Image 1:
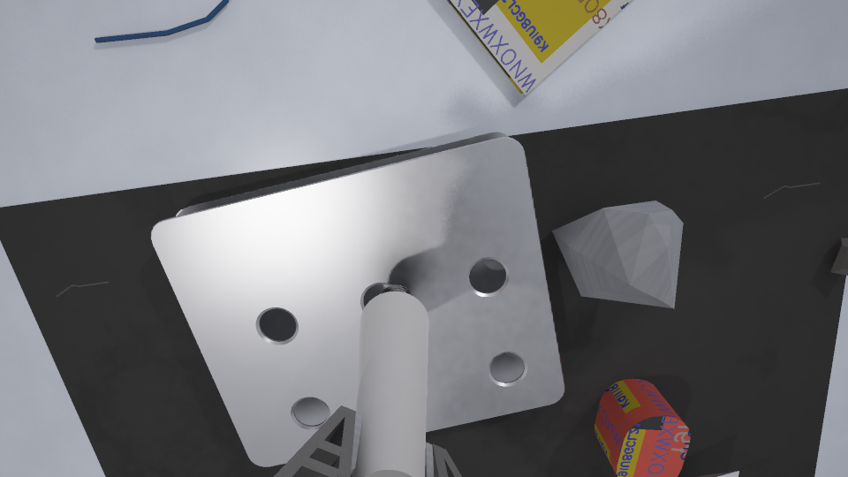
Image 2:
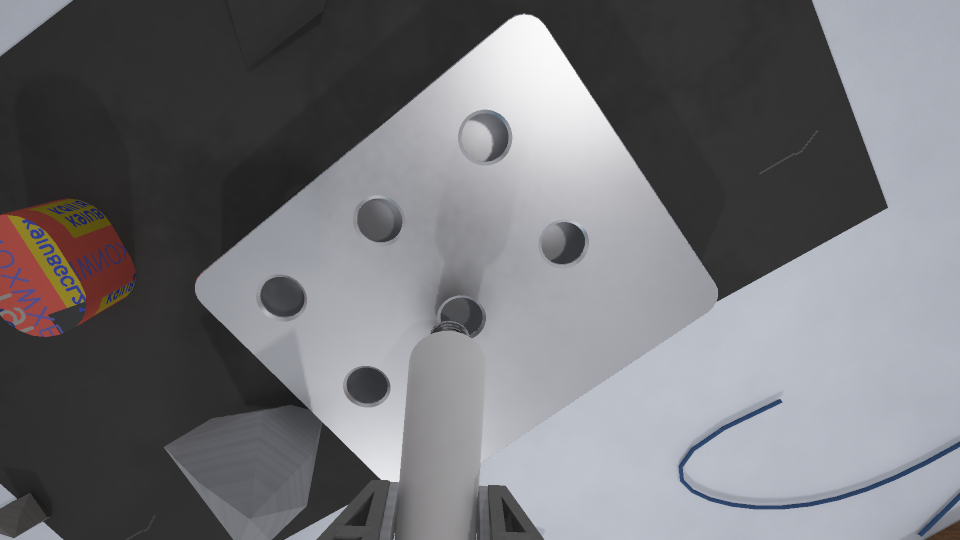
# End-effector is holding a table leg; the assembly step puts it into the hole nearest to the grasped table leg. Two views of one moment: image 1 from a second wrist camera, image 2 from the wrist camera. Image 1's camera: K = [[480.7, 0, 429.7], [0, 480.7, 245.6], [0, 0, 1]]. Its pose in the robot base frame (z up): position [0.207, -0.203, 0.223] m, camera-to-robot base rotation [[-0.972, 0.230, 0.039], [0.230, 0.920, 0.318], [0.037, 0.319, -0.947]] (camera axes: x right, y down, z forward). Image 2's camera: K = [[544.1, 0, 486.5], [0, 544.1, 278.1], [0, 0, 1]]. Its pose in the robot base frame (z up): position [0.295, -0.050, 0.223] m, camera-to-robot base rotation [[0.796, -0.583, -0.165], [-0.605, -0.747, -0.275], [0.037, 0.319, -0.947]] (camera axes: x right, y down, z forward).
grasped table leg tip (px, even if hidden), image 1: (395, 300)
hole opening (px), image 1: (381, 302)
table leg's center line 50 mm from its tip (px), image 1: (393, 360)
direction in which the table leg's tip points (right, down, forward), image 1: [-0.05, -0.30, 0.95]
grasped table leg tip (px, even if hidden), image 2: (449, 338)
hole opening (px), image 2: (461, 318)
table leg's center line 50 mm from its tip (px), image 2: (444, 412)
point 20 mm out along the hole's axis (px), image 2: (461, 339)
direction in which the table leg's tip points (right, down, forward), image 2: [-0.03, -0.34, 0.94]
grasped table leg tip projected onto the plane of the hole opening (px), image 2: (450, 331)
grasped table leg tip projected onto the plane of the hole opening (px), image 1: (396, 295)

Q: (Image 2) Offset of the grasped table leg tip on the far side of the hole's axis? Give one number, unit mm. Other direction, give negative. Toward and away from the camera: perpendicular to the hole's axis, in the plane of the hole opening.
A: 6.0

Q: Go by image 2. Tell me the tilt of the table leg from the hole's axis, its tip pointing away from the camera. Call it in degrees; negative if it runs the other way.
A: -2

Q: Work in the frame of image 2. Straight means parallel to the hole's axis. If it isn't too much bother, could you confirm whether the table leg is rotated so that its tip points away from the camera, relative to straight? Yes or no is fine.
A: No

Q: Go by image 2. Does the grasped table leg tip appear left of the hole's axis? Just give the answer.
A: yes

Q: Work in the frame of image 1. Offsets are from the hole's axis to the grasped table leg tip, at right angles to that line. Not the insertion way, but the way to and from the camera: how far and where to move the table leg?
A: 4.1 mm farther from the camera
